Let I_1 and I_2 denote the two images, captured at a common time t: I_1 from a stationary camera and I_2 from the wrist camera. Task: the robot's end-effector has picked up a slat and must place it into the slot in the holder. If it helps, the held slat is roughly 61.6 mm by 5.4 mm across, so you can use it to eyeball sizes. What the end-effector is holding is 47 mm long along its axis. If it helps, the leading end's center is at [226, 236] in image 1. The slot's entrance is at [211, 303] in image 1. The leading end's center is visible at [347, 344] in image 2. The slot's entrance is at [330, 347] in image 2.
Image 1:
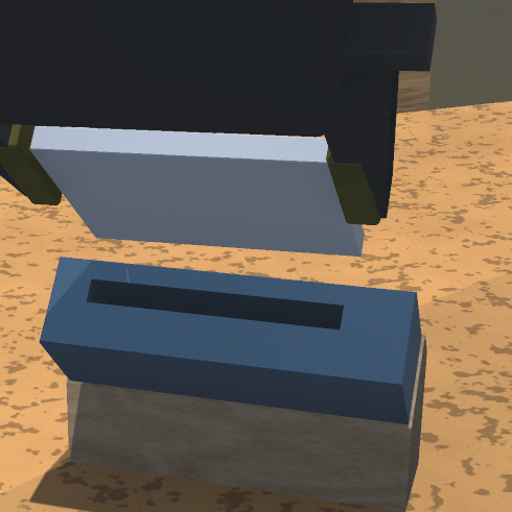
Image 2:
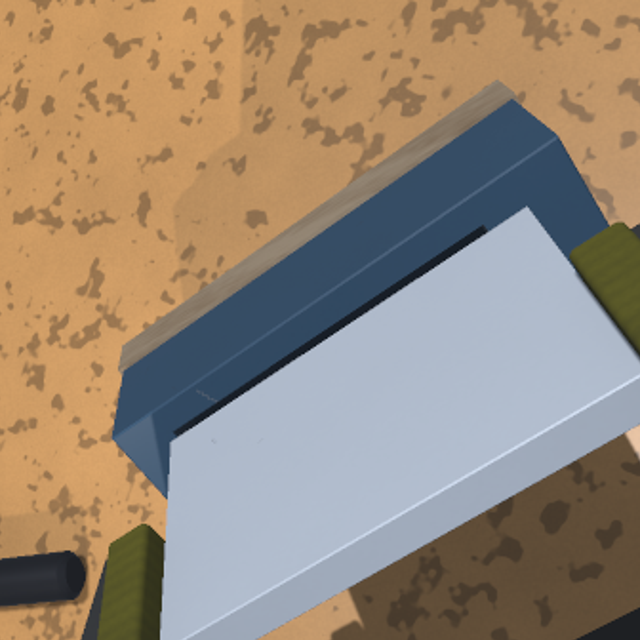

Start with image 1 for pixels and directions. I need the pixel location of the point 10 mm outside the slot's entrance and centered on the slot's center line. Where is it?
[203, 287]

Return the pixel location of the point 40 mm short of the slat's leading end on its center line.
[185, 159]

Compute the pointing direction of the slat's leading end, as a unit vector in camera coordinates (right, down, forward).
[0.30, 0.34, 0.89]

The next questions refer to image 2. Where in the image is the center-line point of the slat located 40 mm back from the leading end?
[386, 503]

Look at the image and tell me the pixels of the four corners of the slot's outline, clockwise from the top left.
[172, 431], [483, 224], [502, 254], [193, 456]

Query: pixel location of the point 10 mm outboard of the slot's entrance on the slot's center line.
[336, 372]

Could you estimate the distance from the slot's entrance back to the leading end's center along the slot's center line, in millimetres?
21.8 mm

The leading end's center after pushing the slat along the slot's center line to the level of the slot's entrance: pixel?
[332, 291]

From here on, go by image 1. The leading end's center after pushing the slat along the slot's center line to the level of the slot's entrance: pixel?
[241, 275]

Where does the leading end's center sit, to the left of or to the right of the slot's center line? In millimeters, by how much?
Right, 9.2 mm

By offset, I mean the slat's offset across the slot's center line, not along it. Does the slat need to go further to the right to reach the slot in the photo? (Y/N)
N

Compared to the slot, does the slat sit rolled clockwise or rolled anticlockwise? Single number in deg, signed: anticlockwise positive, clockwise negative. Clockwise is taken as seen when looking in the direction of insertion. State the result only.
+1

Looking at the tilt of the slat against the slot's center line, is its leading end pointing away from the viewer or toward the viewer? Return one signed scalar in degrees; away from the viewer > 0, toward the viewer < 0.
+1

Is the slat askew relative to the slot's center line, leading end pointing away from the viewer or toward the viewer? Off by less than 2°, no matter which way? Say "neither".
neither

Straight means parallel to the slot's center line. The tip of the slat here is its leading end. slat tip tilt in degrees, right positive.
3

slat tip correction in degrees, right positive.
-3

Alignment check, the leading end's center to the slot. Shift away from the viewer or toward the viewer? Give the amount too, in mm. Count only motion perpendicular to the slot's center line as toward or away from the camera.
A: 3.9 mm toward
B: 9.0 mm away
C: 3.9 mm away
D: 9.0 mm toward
A

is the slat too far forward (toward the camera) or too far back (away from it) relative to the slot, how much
too far back, 3.9 mm
